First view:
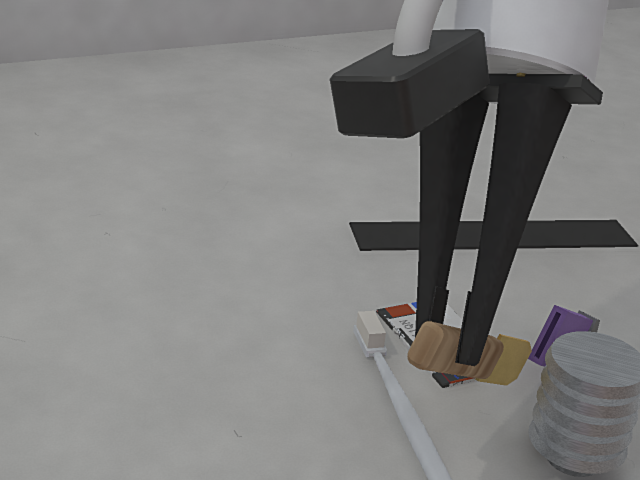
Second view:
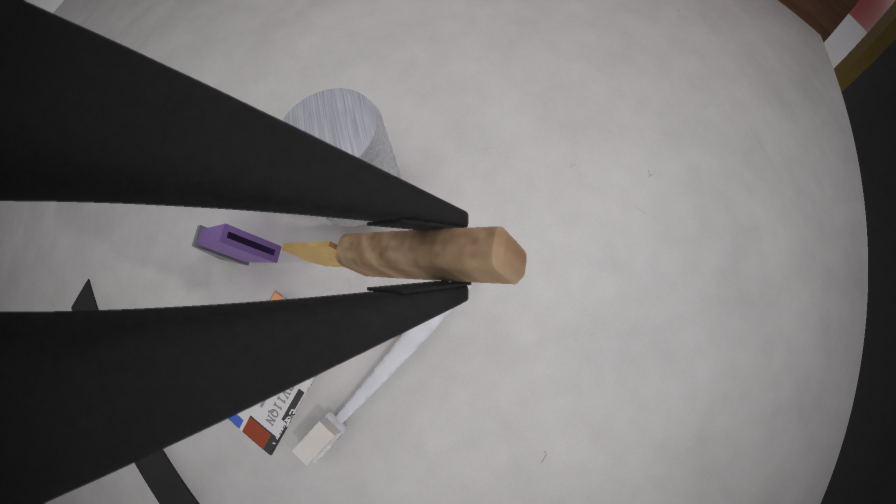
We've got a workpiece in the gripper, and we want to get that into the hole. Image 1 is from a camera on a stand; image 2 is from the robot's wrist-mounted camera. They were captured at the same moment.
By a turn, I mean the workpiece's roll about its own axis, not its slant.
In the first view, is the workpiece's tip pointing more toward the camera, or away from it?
Away
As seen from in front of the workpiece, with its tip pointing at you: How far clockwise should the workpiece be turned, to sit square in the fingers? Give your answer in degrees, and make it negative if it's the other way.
20
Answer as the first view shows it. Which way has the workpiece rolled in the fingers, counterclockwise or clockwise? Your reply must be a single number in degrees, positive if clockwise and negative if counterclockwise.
20
